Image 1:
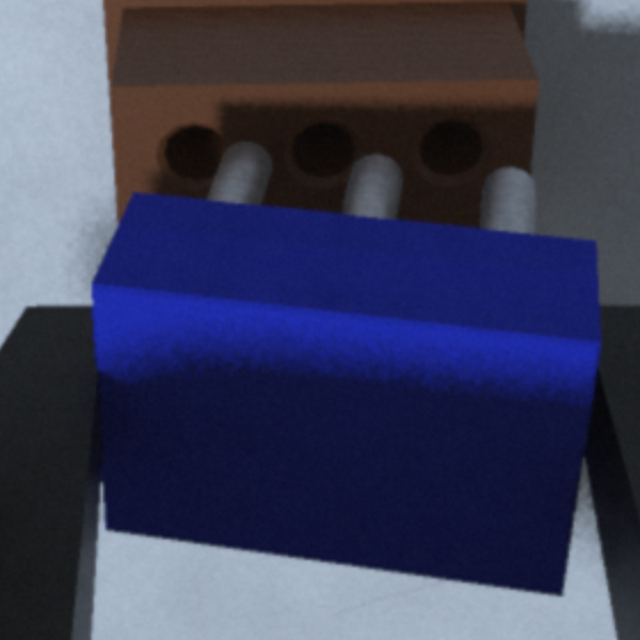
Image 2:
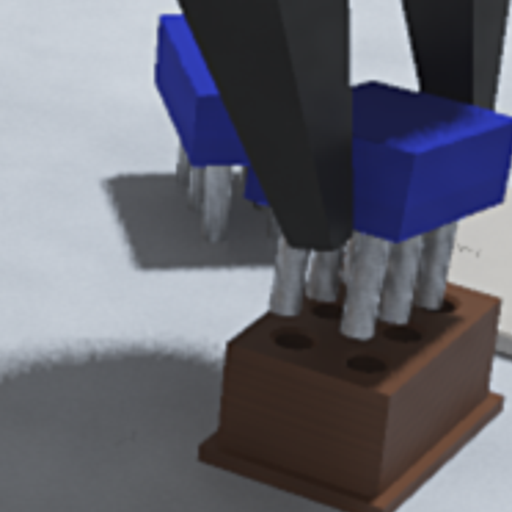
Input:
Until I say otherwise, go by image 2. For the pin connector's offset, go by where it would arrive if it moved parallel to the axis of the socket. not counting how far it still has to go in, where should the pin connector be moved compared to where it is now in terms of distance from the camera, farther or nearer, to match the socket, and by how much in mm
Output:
farther, 4.1 mm
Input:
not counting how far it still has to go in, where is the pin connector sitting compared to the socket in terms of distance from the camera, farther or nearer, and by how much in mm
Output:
nearer, 4.1 mm
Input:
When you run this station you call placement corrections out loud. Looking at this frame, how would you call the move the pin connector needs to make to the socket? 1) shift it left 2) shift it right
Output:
2
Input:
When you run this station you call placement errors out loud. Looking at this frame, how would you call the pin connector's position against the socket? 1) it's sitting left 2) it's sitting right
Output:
1
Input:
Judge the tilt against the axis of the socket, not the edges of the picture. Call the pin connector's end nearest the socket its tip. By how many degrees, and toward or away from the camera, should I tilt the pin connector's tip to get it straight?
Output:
10 degrees, away from the camera.
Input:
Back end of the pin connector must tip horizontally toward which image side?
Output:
Left
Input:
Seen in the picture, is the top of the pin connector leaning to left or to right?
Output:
right
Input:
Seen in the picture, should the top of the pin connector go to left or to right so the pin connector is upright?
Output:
left
